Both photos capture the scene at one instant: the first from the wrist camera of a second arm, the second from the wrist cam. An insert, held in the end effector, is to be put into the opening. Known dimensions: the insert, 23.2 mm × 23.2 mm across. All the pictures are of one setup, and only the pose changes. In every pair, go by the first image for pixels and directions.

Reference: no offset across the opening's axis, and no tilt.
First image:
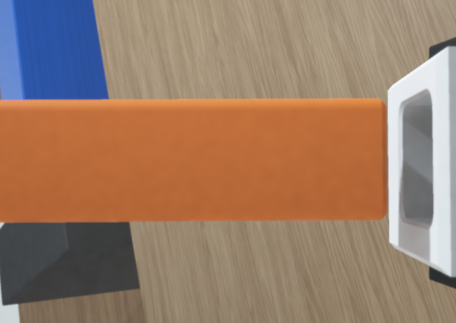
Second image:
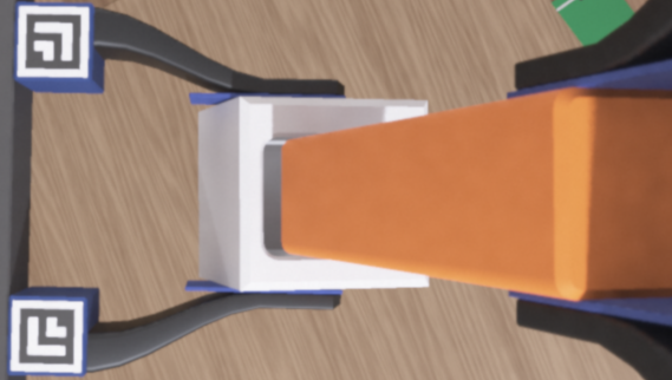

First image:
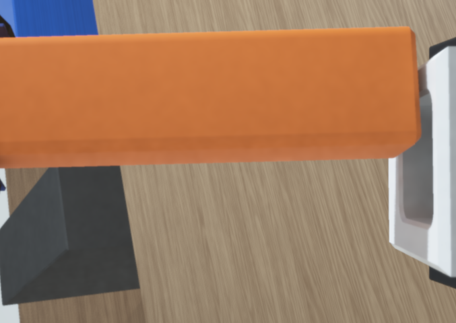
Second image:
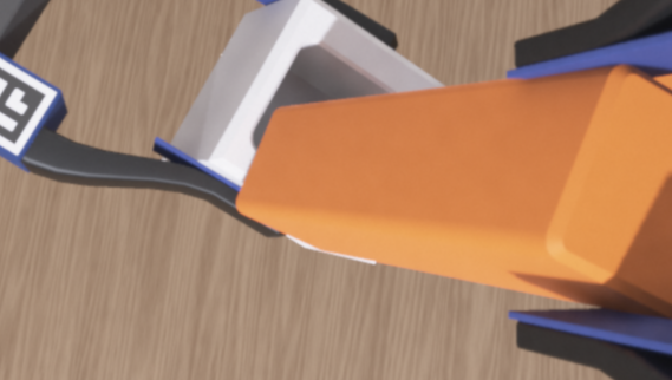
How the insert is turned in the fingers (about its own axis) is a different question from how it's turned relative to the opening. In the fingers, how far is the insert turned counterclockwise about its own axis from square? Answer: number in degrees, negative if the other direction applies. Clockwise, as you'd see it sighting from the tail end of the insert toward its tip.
-24.0
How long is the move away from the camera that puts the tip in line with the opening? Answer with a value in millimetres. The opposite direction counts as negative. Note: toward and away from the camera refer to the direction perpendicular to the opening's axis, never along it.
-2
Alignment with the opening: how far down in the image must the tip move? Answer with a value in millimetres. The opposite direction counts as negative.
13
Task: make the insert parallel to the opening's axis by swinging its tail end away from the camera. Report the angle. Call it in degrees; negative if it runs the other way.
-1.0
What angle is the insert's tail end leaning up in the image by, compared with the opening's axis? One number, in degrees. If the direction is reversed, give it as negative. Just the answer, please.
-1.2
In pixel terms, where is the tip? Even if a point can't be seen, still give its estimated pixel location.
[405, 96]
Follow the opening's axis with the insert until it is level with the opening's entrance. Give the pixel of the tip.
[412, 96]
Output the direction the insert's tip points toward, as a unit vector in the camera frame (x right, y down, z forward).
[1.00, -0.03, -0.01]

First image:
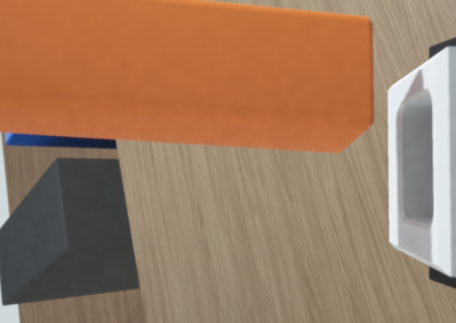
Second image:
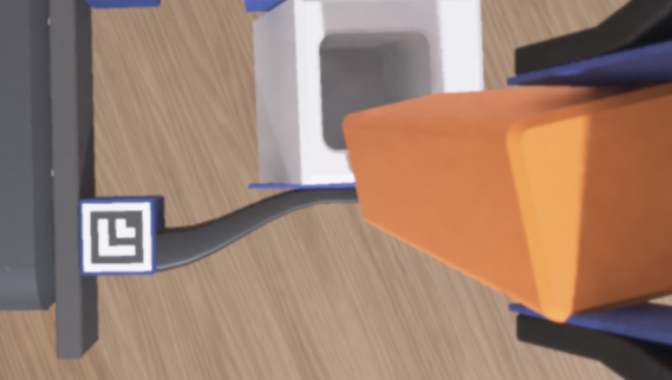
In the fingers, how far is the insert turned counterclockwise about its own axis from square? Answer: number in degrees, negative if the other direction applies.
13.3
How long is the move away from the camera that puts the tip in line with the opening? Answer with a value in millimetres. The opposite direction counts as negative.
-3
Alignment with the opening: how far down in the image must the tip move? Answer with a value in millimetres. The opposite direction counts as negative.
15
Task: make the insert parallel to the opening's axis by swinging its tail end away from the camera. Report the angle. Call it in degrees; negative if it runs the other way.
7.5
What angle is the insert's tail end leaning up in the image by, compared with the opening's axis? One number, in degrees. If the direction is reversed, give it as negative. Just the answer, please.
4.1
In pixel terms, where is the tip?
[357, 89]
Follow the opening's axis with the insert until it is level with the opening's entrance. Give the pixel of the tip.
[411, 88]
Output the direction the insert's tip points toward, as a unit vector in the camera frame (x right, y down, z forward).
[0.99, 0.06, 0.14]

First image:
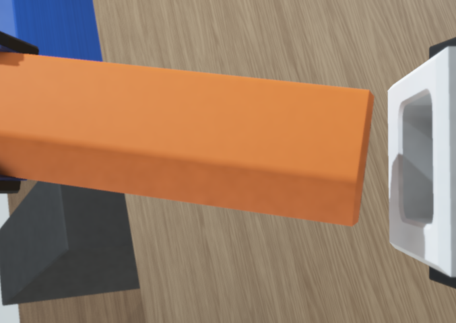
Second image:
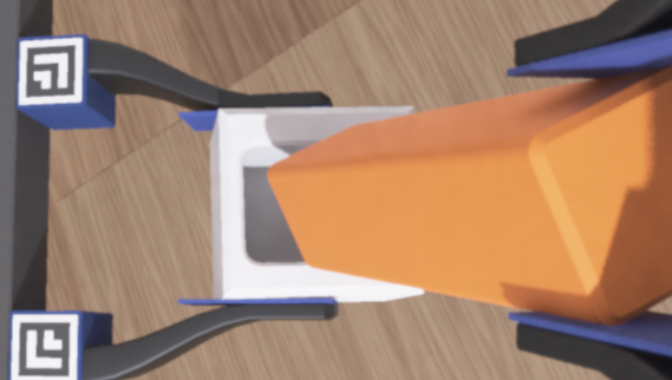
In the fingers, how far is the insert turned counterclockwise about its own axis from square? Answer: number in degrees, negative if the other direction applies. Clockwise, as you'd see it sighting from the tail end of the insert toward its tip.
25.0
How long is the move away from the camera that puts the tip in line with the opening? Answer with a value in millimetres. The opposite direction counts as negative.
-5
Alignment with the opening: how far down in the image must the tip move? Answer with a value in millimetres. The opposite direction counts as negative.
0
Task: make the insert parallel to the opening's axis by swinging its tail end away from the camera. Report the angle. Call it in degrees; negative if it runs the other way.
-10.8
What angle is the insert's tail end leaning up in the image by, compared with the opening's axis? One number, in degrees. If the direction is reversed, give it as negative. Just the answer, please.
7.6
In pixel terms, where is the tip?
[366, 161]
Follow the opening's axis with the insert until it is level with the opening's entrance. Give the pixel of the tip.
[407, 161]
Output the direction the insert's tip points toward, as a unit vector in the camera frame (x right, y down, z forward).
[0.98, 0.13, -0.18]

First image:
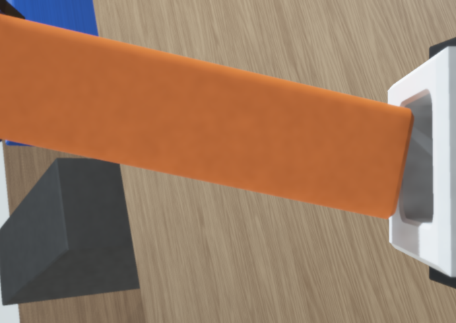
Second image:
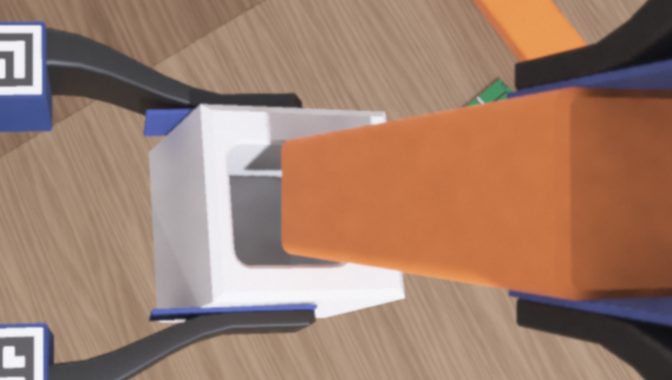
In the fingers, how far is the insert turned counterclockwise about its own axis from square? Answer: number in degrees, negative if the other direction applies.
0.0
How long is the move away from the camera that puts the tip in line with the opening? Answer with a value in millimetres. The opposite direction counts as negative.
-8
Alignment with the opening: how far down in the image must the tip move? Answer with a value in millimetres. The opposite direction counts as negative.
-1
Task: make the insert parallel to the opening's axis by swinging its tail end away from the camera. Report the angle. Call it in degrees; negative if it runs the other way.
5.9
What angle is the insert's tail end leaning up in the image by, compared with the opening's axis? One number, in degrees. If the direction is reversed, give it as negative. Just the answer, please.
12.3
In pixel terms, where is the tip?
[388, 165]
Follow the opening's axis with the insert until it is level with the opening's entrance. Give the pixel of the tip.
[403, 165]
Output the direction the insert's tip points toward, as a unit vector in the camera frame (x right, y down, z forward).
[0.97, 0.21, 0.11]
